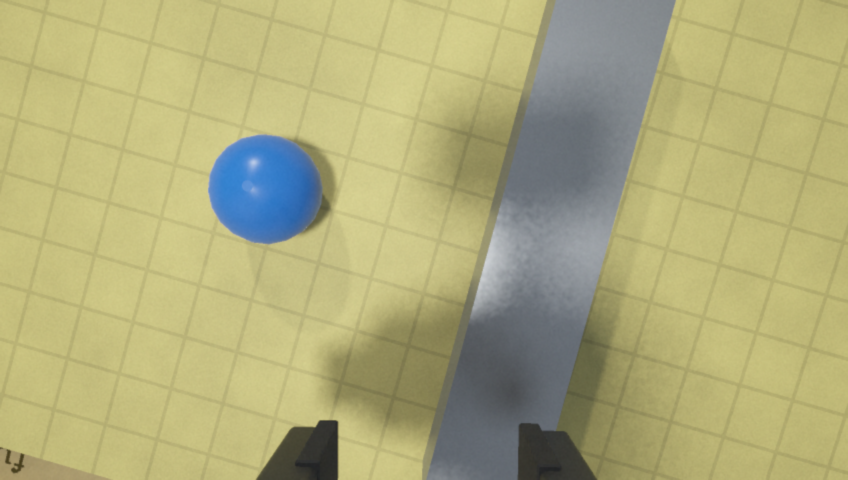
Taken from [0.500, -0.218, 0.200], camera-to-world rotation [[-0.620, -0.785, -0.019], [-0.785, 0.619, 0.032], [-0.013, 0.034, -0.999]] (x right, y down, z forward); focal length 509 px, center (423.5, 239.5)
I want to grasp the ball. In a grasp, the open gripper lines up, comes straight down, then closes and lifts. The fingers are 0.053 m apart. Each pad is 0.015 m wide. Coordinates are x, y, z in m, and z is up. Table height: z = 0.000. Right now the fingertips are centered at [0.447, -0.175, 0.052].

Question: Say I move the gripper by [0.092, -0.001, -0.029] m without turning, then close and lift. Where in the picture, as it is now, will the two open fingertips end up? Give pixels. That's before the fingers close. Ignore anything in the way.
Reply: [194, 207] and [344, 208]

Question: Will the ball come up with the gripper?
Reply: Yes.

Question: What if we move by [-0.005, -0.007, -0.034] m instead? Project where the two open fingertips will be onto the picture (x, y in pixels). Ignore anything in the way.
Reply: [378, 408] and [525, 410]
